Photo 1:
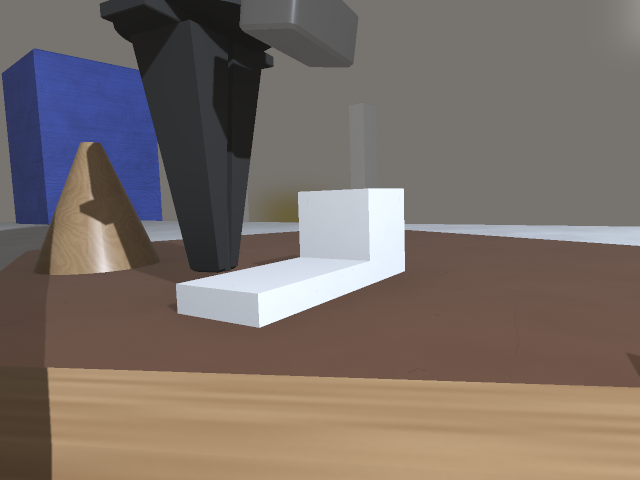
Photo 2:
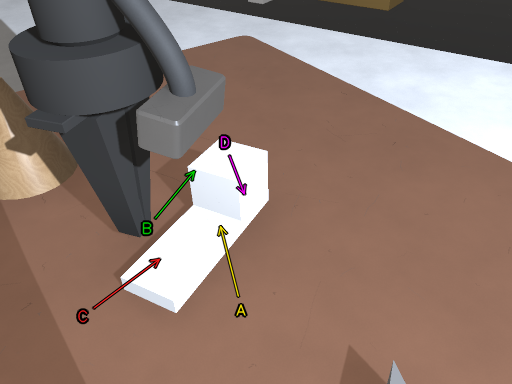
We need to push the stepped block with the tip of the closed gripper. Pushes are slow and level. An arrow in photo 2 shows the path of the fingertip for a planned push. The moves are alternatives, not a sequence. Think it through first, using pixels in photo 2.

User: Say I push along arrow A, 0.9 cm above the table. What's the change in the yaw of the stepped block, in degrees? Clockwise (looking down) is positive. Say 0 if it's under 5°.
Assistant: Center of mass: [217, 205]
Path: [238, 296] to [220, 226]
The line of the push goes through the center of mass.
The fingertip meets that side 49° from head-on, so it slides along it, and the force ends up left of the center of mass.
That turns it clockwise.
Answer: 14

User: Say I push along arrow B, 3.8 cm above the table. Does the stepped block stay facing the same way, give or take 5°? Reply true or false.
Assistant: Center of mass: [217, 205]
Path: [155, 218] to [194, 171]
Looking along the push, its line passes 2.1 cm left of the center of mass.
Pushing on the left turns it clockwise.
Answer: false

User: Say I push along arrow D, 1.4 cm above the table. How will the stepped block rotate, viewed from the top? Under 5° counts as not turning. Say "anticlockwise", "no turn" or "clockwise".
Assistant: Center of mass: [217, 205]
Path: [229, 155] to [244, 193]
Looking along the push, its line passes 2.4 cm left of the center of mass.
Pushing on the left turns it clockwise.
Answer: clockwise
